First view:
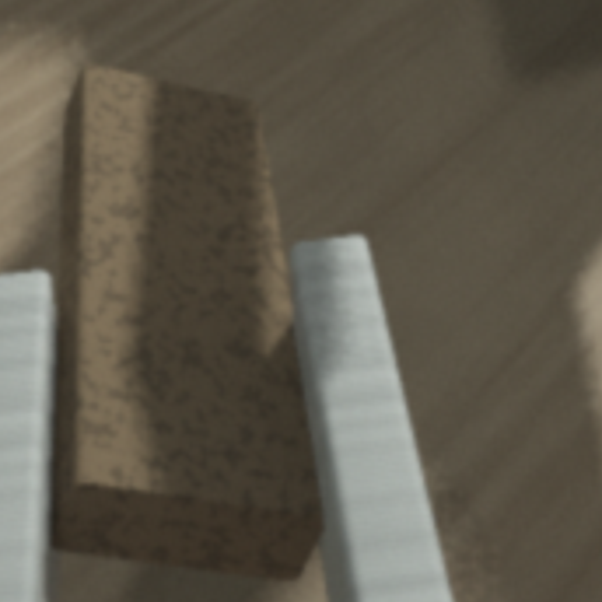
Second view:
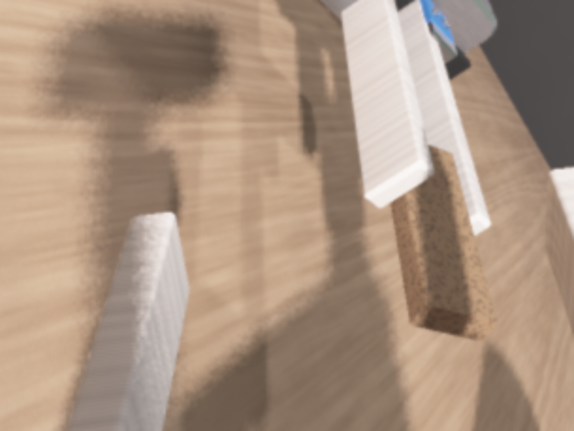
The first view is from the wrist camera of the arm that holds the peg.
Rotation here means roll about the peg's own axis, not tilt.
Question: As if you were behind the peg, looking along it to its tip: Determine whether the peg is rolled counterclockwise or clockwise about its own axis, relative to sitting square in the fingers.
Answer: clockwise
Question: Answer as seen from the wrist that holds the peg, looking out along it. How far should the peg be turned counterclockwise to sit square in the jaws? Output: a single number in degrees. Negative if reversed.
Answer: 22
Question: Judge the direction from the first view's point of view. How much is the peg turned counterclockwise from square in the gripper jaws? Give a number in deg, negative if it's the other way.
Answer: -22
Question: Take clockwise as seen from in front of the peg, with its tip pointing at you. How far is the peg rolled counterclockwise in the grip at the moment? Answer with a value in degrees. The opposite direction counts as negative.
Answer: 22
